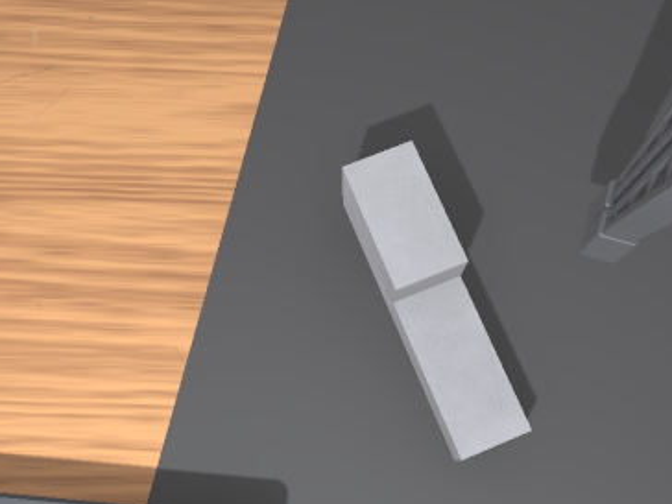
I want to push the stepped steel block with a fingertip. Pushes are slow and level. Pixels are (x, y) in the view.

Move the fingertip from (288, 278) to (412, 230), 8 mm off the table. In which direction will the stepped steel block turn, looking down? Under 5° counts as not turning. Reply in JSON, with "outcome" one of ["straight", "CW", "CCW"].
{"outcome": "CW"}
